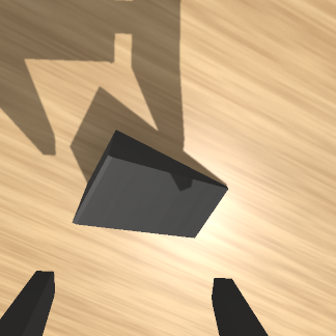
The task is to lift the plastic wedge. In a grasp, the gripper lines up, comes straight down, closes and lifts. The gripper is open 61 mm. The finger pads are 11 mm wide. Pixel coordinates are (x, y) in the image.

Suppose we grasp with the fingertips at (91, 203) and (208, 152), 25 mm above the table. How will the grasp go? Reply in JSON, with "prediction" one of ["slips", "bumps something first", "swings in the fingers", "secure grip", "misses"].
{"prediction": "bumps something first"}
